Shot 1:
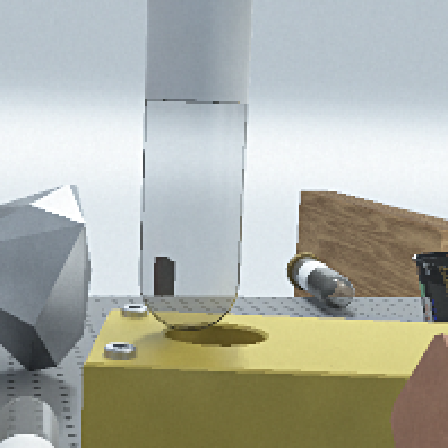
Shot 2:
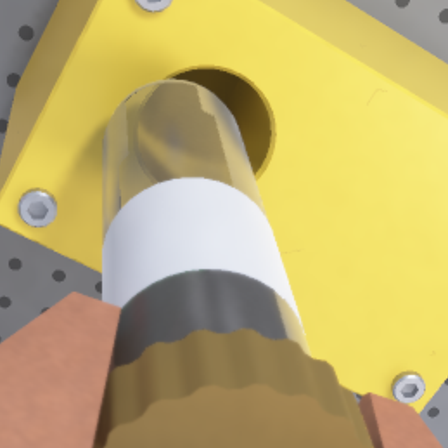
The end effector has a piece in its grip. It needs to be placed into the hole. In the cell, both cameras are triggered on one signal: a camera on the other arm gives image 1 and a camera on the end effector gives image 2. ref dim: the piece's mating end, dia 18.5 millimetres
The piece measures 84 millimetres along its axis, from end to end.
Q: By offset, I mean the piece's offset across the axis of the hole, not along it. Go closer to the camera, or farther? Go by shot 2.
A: Farther.

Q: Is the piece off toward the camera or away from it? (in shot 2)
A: toward

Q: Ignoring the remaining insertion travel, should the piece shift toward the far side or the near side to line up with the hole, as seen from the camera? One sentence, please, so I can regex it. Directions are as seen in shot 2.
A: It should shift toward the far side.

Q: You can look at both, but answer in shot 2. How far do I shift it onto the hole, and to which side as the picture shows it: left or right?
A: 4.7 mm to the right

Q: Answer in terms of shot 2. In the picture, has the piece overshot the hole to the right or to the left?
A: It has overshot to the left.

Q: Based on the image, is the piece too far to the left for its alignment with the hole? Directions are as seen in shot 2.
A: Yes
